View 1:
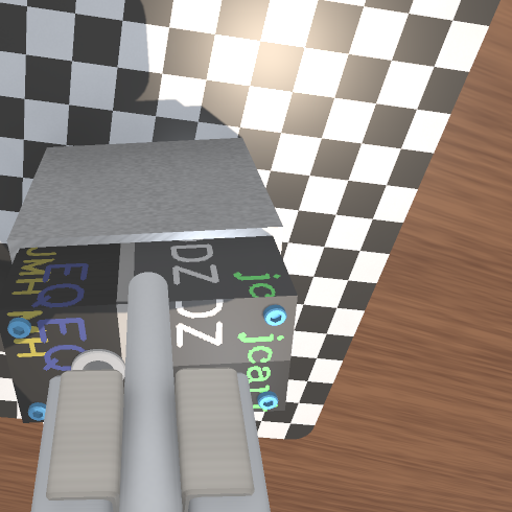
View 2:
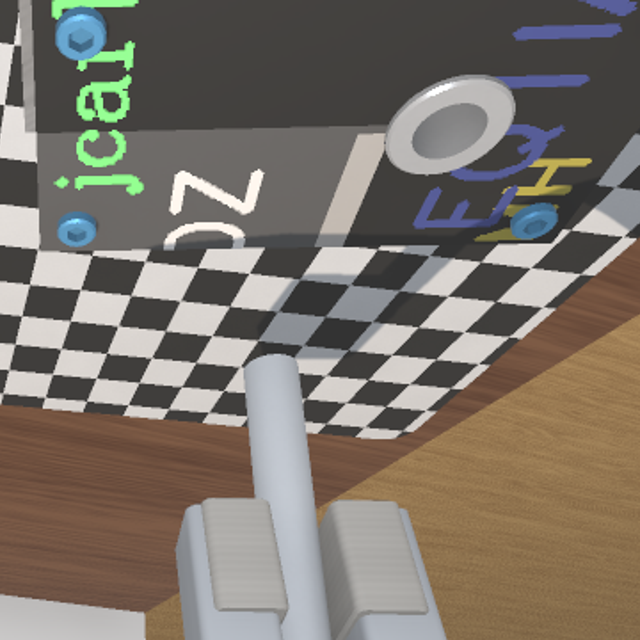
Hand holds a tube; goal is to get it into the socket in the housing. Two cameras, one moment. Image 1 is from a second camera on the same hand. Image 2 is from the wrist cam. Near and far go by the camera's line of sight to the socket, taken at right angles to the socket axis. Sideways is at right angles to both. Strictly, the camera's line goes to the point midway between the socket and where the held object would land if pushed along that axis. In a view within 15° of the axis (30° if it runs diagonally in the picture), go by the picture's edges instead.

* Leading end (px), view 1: [148, 287]
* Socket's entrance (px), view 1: [98, 372]
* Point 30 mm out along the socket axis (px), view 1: [87, 479]
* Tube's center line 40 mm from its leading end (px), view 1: [150, 459]
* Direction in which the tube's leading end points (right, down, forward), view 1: [-0.02, -0.47, 0.88]
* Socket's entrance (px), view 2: [449, 132]
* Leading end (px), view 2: [270, 369]
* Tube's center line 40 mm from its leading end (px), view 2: [295, 607]
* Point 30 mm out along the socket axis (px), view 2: [494, 330]
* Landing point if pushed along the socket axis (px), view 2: [264, 312]
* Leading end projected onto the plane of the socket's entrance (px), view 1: [147, 258]
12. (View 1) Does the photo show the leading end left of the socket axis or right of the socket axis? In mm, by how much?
Right, 11 mm
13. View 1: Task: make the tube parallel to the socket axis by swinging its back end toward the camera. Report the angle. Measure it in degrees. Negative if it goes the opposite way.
0.0
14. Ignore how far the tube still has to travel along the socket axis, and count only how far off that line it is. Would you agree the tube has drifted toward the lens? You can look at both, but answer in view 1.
Yes
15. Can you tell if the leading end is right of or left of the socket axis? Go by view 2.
Left
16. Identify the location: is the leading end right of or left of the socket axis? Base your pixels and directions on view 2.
Left
